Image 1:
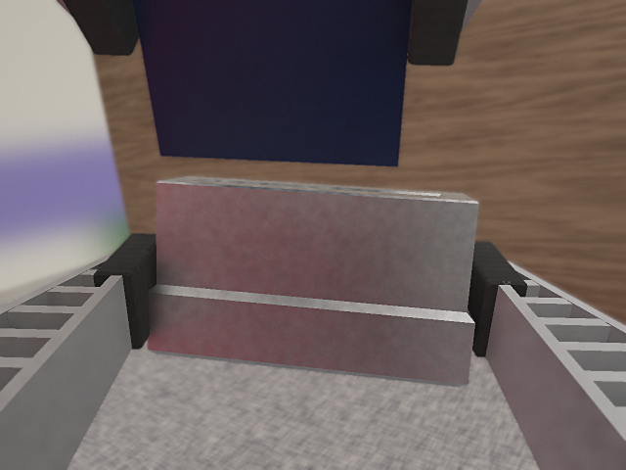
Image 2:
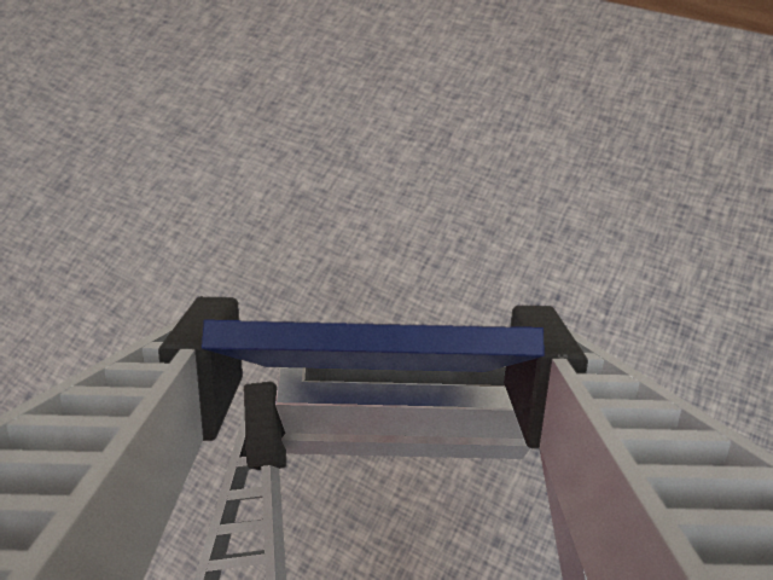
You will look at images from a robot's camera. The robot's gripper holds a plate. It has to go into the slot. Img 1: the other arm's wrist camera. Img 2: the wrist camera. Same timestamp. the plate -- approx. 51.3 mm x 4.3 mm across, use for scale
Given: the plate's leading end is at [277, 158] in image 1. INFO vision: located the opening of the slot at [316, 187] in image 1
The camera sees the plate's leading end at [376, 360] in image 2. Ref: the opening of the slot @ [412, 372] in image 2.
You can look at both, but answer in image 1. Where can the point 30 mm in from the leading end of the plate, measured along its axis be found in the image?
[270, 5]
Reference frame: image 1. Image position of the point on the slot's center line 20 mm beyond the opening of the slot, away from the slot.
[321, 90]
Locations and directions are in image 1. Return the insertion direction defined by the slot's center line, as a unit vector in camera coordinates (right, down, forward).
[-0.05, 0.98, 0.18]
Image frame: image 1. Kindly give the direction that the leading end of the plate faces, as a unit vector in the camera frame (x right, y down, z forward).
[0.01, 0.86, 0.51]
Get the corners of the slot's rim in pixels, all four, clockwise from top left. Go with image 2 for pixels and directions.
[305, 361], [517, 366], [519, 384], [304, 379]
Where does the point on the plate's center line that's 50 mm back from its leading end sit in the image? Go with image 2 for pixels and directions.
[373, 339]
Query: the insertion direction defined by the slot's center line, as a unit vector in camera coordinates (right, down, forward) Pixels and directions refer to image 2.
[-0.03, 0.51, 0.86]
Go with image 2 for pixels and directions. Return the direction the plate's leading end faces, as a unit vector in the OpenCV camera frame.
[-0.01, 0.18, 0.98]
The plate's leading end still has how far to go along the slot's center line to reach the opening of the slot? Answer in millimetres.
5.6 mm
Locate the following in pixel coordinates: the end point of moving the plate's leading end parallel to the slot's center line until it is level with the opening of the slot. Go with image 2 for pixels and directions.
[375, 369]
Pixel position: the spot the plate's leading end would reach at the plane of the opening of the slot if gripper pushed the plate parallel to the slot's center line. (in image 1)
[276, 184]
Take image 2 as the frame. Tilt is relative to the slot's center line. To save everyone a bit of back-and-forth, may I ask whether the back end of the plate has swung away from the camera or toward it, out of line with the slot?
Toward
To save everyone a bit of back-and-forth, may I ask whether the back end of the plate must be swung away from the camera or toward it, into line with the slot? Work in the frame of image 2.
Away
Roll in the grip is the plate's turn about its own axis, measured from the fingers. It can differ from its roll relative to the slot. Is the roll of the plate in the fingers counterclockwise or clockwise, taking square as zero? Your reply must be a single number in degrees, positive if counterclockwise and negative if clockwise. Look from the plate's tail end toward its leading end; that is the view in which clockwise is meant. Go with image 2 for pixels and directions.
0
